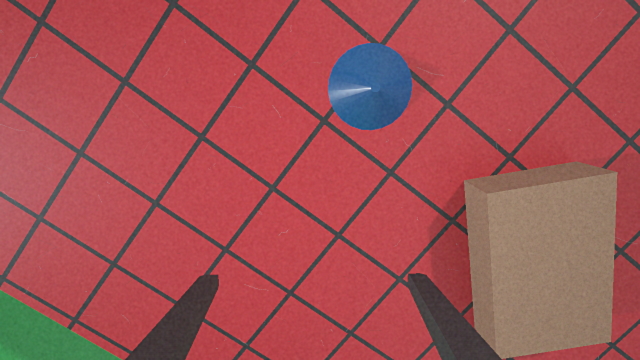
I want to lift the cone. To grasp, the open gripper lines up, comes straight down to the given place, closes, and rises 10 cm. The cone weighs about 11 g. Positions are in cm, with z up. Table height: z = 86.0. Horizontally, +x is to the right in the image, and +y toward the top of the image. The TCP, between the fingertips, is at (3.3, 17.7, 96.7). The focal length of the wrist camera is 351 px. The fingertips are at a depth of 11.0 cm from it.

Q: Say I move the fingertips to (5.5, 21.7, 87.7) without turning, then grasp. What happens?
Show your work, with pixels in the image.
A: Open fingertips: (299, 125) and (409, 125)
Their height above the table: 1.7 cm
Way in: clear.
Between the pads: nothing. They close 1.2 cm short of it.
Answer: The fingers miss it, and close on air.
